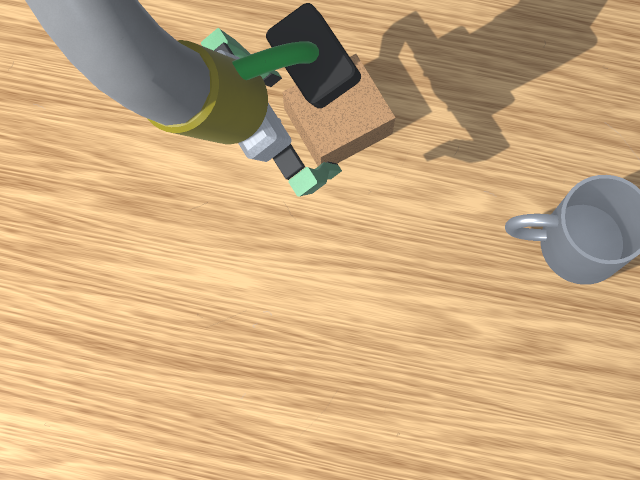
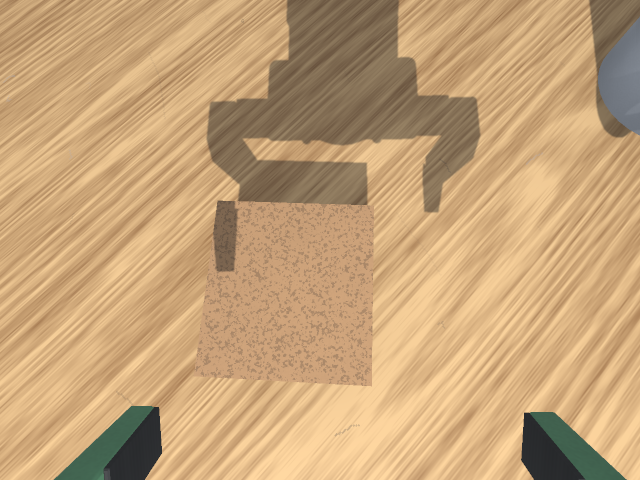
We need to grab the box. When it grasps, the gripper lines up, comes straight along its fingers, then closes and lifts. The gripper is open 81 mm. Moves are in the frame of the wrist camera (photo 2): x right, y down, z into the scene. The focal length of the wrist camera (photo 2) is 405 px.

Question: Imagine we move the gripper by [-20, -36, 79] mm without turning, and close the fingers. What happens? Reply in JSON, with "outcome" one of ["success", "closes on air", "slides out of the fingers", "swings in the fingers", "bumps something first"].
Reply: {"outcome": "success"}

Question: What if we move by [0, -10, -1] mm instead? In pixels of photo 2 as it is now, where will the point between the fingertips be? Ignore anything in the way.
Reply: [338, 391]
